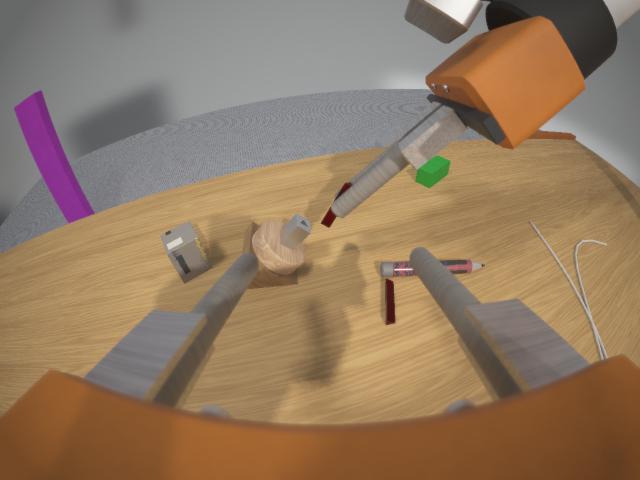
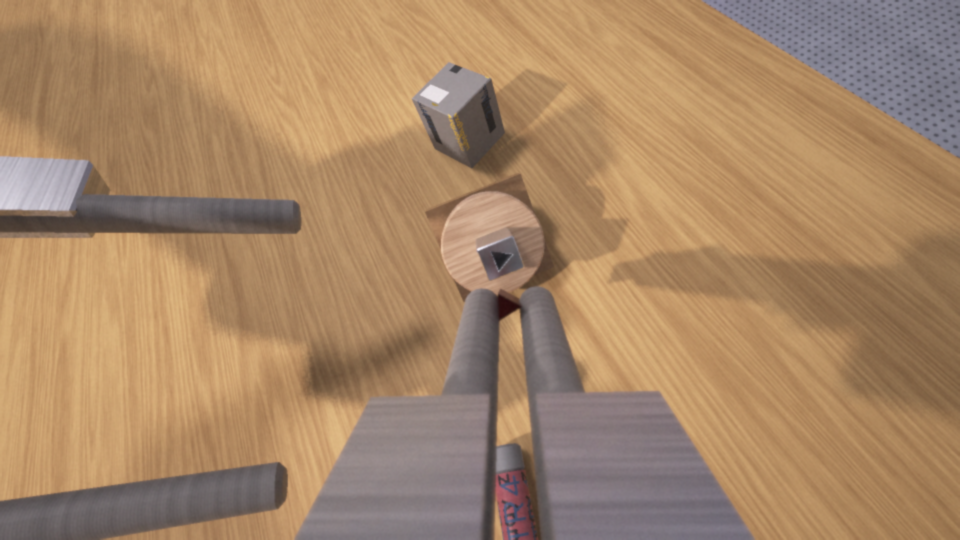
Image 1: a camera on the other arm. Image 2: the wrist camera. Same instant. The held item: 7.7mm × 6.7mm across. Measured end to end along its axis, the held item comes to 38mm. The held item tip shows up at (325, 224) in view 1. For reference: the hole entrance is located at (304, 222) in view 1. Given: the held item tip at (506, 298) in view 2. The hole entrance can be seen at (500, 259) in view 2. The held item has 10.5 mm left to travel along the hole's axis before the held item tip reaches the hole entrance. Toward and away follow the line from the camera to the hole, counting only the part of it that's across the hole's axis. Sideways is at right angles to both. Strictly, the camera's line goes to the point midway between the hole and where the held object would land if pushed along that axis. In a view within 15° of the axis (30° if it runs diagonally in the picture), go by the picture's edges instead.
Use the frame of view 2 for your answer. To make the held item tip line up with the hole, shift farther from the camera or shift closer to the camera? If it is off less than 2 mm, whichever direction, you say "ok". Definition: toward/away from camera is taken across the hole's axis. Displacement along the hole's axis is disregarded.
closer
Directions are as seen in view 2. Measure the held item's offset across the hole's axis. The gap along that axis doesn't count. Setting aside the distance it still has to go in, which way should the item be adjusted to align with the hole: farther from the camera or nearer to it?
Nearer
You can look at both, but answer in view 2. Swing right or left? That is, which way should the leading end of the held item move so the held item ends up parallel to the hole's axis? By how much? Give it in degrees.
left, 1 degree
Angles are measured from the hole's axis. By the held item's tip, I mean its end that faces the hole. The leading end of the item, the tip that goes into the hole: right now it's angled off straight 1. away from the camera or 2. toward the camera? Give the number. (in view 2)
1
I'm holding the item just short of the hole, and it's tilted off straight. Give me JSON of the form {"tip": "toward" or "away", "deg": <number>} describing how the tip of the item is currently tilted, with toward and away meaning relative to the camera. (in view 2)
{"tip": "away", "deg": 16}
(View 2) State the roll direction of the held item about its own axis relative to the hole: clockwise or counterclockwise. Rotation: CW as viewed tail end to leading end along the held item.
clockwise
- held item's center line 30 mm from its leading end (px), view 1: (344, 193)
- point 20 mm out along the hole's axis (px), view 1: (321, 205)
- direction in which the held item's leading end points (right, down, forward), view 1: [-0.44, 0.69, 0.58]
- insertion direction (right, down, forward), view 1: [-0.66, 0.60, 0.46]
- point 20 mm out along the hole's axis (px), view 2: (505, 272)
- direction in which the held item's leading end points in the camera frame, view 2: [0.05, 0.00, 1.00]
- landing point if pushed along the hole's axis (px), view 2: (504, 290)
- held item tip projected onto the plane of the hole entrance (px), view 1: (316, 232)
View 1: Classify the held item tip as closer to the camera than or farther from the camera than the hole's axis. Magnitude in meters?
farther, 0.0037 m
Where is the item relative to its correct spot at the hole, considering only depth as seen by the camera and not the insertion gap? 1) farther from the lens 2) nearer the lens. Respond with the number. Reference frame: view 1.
1
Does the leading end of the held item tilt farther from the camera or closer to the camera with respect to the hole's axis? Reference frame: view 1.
farther
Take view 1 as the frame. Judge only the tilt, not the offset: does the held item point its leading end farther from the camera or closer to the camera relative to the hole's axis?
farther
